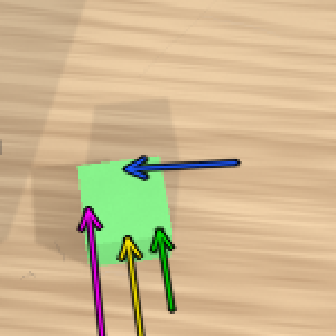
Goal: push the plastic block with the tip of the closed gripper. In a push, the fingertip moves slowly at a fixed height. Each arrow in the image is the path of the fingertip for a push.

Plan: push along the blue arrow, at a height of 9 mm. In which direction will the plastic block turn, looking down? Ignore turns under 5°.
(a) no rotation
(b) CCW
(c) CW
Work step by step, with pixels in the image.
The push goes from (236, 162) to (126, 169).
In the image, it goes mostly left.
The center of mass is at (124, 211). Projected to the push's height, it's at (124, 206).
The push's line passes above the center of mass.
Pushing left, above the center of mass, turns it counterclockwise.
Answer: b
